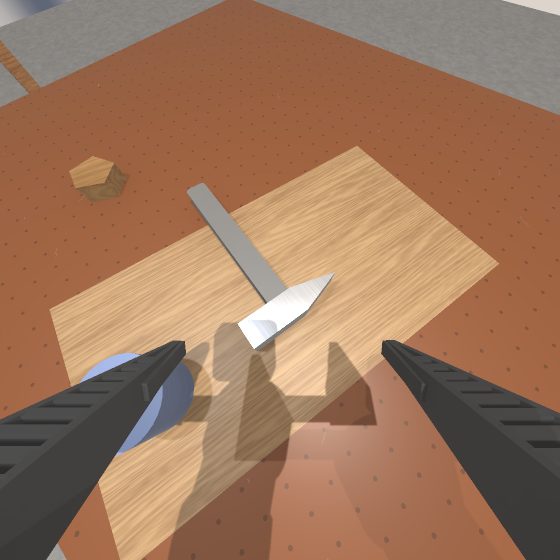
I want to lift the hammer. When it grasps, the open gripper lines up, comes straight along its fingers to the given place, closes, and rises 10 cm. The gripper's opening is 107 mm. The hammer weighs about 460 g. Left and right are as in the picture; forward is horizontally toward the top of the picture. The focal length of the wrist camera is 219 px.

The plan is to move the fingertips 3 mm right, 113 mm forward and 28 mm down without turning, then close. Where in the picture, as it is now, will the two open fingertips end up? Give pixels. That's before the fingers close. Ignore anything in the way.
[223, 214] and [347, 212]

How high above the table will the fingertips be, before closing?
62 mm

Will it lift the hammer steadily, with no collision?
No
